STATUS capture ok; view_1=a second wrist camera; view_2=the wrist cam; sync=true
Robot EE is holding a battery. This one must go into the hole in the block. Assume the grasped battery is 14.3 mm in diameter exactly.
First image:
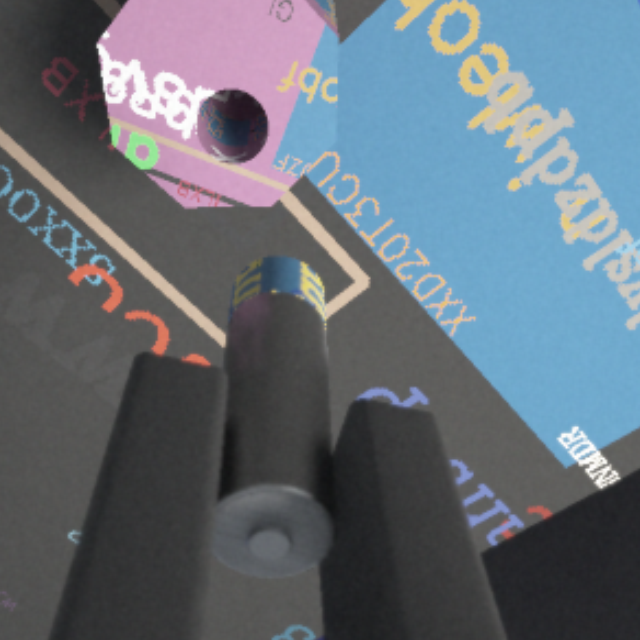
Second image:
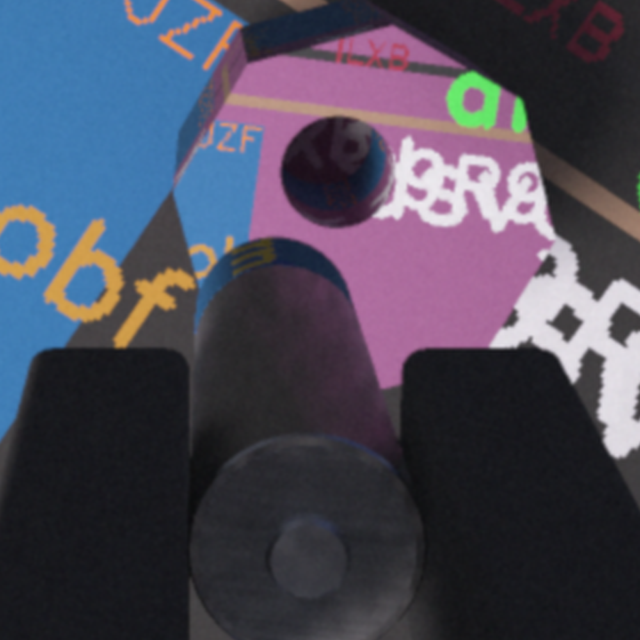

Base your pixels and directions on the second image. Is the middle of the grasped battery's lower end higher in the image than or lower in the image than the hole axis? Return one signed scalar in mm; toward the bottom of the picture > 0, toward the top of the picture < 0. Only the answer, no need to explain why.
-0.7
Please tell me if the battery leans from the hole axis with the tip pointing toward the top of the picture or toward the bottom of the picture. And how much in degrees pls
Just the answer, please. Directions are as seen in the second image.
Down, 1°
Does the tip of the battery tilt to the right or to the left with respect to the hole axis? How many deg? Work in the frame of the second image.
0°
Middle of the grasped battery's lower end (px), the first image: [277, 297]
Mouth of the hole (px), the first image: [232, 127]
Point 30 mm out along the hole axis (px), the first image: [222, 182]
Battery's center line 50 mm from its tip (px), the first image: [269, 536]
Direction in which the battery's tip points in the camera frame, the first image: [0.02, -0.67, 0.74]
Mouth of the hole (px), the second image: [337, 172]
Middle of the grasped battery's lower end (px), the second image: [274, 311]
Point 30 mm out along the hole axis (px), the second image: [360, 225]
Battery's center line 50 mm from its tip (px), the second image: [307, 551]
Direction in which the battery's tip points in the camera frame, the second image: [0.00, -0.12, 0.99]
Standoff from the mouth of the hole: 66.4 mm
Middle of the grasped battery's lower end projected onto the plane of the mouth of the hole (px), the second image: [251, 167]
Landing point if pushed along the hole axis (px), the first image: [284, 144]
